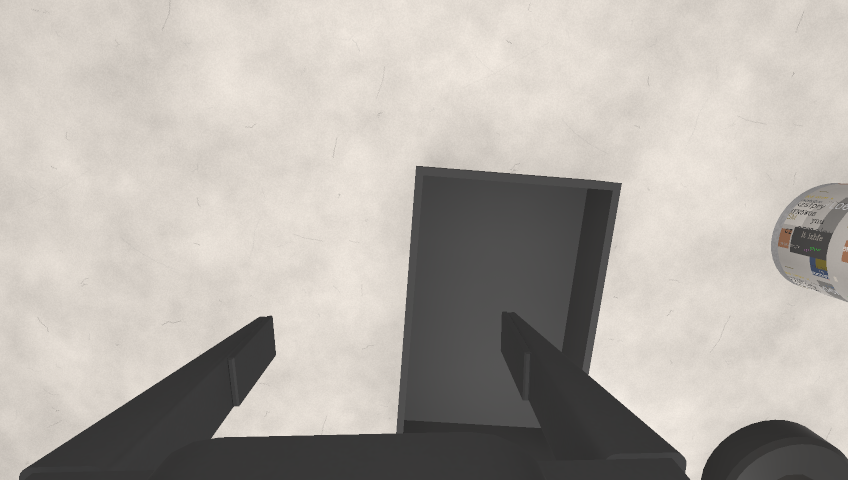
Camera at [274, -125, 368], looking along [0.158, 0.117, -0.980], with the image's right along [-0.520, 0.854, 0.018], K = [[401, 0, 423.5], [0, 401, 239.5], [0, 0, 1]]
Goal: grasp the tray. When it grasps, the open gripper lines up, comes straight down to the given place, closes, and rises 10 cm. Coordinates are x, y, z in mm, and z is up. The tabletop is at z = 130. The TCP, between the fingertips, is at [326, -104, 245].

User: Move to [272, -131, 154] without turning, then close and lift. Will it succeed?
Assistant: No

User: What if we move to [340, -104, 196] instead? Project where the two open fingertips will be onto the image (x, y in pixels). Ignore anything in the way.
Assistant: [298, 313] and [462, 310]

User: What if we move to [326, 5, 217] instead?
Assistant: [526, 429] and [698, 425]
